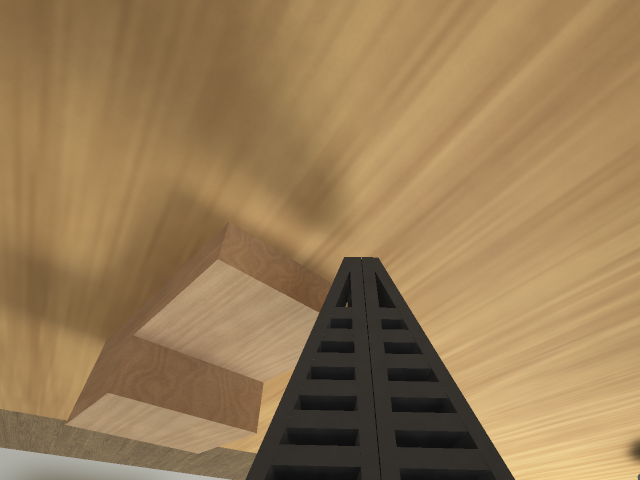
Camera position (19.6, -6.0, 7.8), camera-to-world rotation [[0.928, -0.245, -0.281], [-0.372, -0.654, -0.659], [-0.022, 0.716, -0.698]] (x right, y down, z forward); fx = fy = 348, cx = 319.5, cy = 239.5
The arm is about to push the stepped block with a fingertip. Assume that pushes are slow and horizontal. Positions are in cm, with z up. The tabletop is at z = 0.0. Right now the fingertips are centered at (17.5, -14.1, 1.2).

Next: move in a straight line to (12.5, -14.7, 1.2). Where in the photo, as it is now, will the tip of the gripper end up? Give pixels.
(230, 314)

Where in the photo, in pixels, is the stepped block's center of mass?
(198, 363)

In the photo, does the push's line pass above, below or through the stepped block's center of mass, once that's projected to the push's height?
Above it

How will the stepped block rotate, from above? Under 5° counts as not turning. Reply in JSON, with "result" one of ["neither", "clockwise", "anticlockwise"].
{"result": "anticlockwise"}

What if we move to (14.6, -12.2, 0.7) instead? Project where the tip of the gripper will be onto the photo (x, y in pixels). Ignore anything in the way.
(247, 246)

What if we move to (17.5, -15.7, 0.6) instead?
(372, 287)
